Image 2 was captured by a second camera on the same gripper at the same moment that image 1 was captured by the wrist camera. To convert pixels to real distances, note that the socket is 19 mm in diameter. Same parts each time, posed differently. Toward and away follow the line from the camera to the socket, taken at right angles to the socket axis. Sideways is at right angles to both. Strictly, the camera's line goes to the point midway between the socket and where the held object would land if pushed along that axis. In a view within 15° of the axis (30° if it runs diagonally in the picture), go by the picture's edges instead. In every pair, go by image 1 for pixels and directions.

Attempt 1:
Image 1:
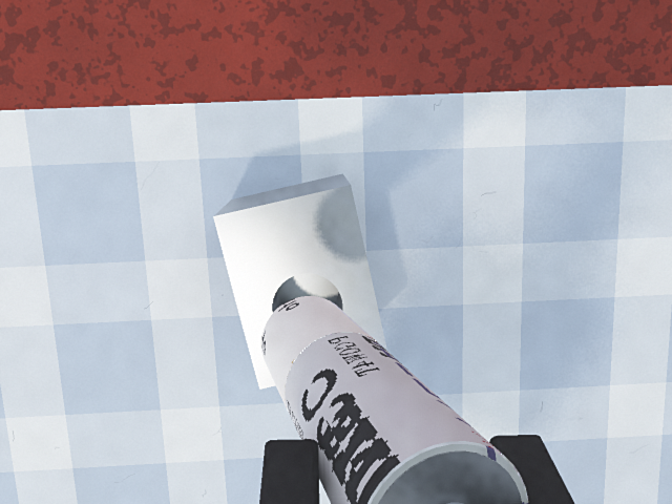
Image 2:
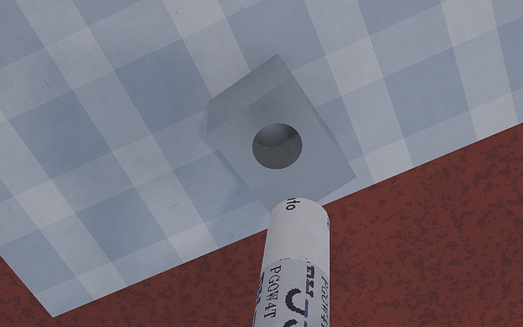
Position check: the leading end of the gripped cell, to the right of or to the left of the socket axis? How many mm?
0 mm

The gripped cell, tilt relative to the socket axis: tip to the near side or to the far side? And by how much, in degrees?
2.7 deg to the far side
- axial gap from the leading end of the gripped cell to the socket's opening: 44 mm

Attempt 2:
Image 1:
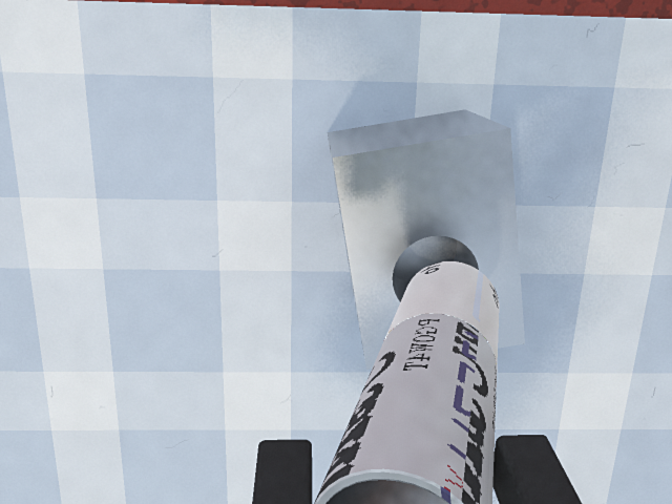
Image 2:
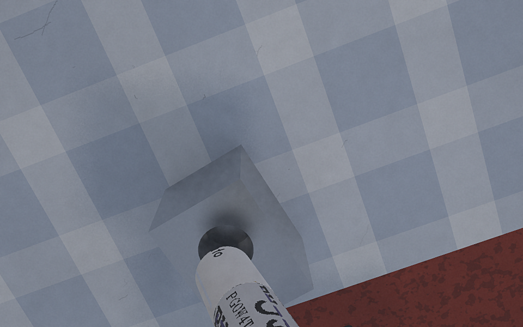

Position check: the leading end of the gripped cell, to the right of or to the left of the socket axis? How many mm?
0 mm

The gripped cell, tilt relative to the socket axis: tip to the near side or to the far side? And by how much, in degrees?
9.2 deg to the far side
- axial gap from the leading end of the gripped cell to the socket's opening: 15 mm

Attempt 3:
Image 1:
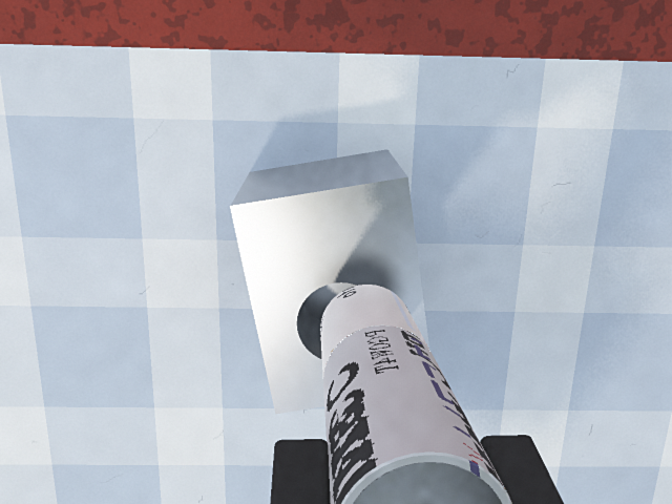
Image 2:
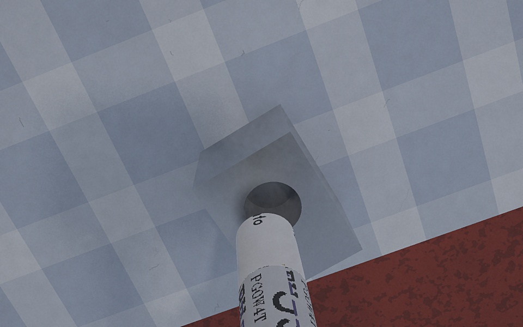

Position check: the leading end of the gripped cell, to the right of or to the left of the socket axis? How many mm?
5 mm right

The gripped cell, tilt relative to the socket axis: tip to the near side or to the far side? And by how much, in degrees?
6.1 deg to the far side
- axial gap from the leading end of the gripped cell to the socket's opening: 10 mm

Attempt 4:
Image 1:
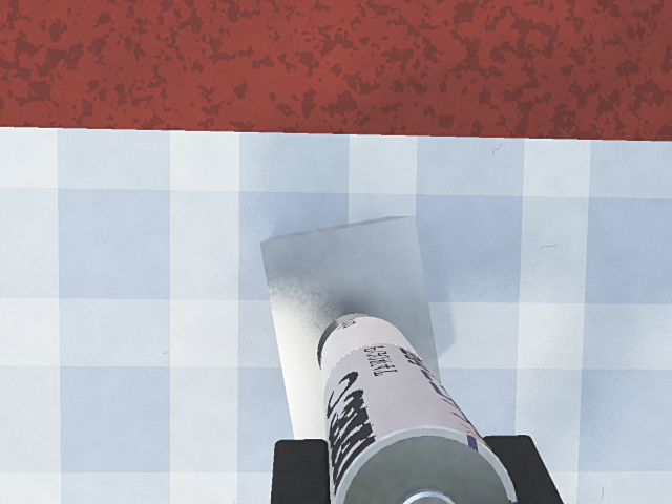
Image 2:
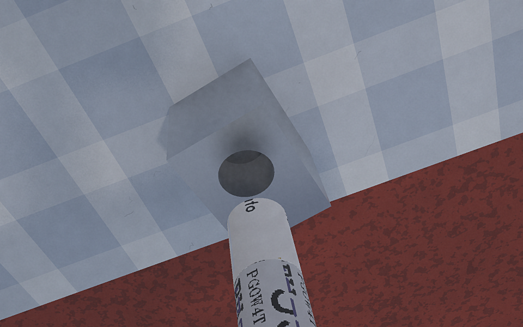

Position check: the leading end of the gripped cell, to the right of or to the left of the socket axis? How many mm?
0 mm

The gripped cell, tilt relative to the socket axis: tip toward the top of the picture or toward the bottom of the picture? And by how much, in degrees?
0.0 deg
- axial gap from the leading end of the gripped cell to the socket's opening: 21 mm

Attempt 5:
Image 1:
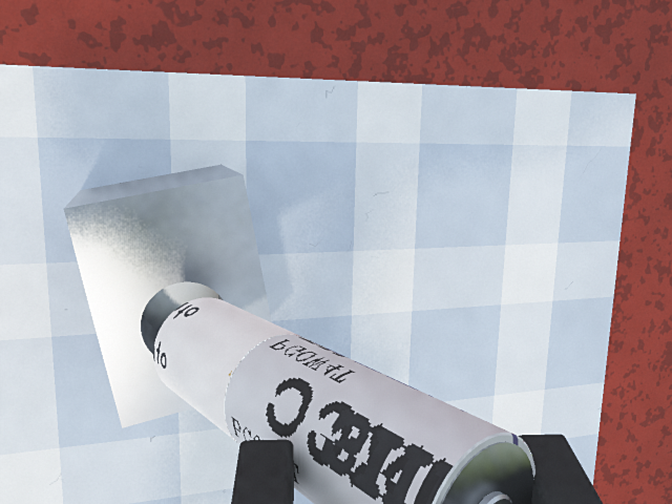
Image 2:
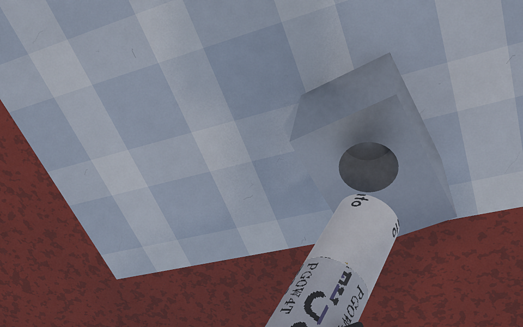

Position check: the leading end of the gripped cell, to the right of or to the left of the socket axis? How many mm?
2 mm right

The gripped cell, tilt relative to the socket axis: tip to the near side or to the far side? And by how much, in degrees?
4.2 deg to the near side
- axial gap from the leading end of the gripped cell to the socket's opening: 23 mm

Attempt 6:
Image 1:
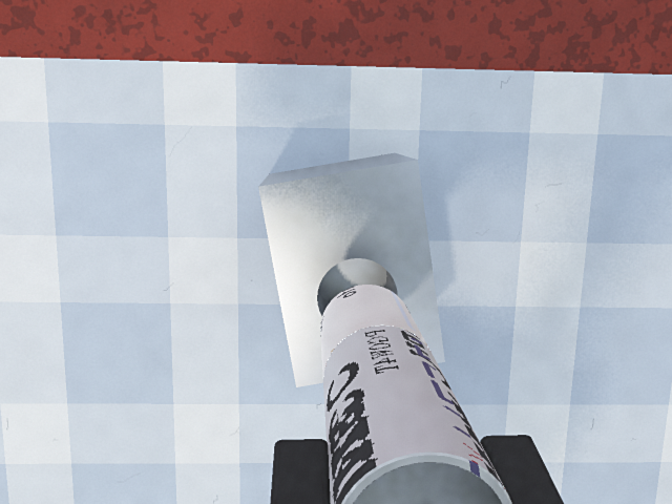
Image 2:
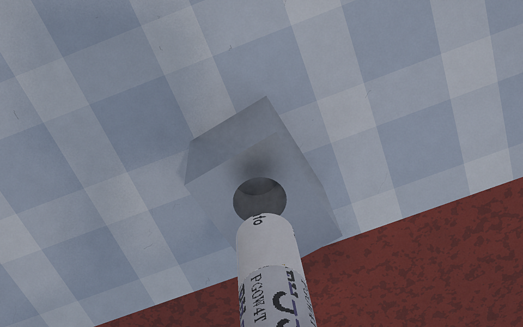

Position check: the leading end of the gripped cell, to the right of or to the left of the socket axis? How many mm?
0 mm

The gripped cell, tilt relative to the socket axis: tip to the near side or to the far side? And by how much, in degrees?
0.0 deg
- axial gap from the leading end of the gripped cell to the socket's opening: 23 mm
